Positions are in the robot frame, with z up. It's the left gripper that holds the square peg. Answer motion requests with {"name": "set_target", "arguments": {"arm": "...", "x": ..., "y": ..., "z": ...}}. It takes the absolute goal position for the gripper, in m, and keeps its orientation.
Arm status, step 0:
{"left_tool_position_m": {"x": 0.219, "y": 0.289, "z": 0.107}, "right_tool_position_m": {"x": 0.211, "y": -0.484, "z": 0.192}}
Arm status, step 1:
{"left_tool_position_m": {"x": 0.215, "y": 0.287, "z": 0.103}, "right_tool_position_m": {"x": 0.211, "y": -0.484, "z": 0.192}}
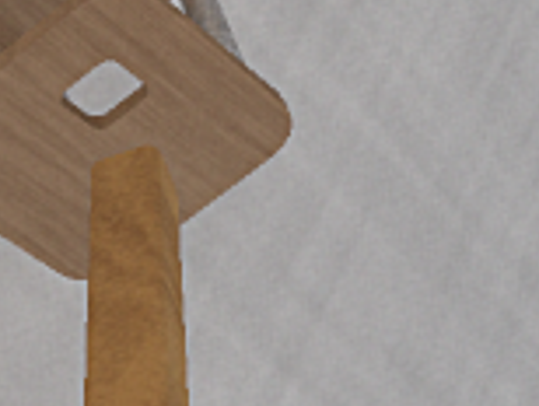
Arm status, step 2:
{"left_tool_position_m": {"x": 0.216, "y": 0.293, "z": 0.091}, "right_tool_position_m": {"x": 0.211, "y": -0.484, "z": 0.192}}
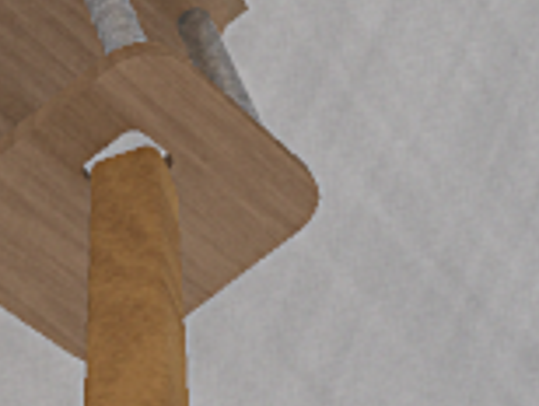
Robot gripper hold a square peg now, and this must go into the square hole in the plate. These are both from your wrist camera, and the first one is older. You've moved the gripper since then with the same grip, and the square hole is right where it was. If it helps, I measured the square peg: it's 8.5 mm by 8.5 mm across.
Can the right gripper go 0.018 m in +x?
{"name": "set_target", "arguments": {"arm": "right", "x": 0.229, "y": -0.484, "z": 0.192}}

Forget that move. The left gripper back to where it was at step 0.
{"name": "set_target", "arguments": {"arm": "left", "x": 0.219, "y": 0.289, "z": 0.107}}
